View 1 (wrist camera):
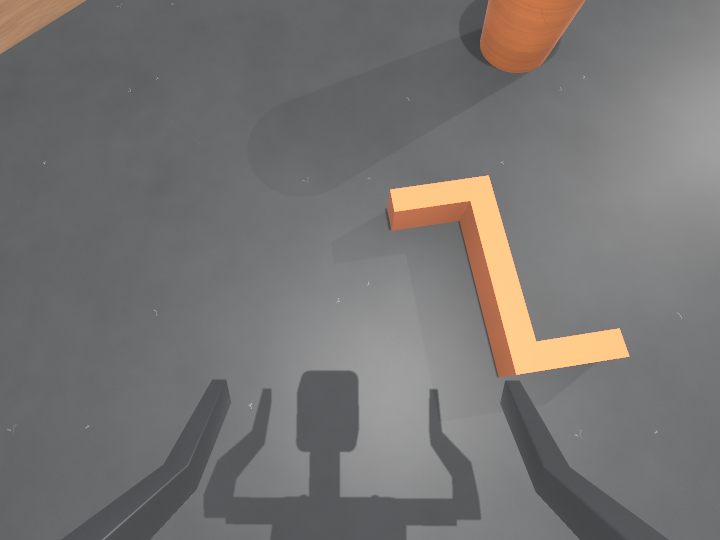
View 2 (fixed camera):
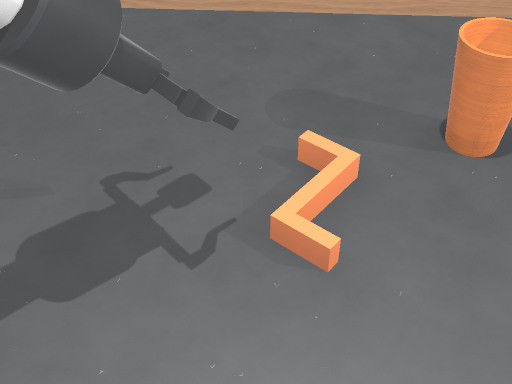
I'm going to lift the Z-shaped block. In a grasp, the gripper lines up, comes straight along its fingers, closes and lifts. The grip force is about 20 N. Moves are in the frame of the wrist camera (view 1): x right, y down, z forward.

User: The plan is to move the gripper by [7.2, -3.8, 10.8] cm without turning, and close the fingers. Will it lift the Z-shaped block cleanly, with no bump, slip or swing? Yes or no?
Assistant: Yes

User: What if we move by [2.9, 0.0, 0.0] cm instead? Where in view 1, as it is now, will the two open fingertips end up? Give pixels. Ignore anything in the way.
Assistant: [323, 391] and [597, 392]

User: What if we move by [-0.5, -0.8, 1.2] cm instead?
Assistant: [225, 356] and [473, 357]

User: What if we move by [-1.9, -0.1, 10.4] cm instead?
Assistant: [256, 334] and [402, 334]

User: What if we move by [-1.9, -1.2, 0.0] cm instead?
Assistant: [166, 352] and [439, 353]
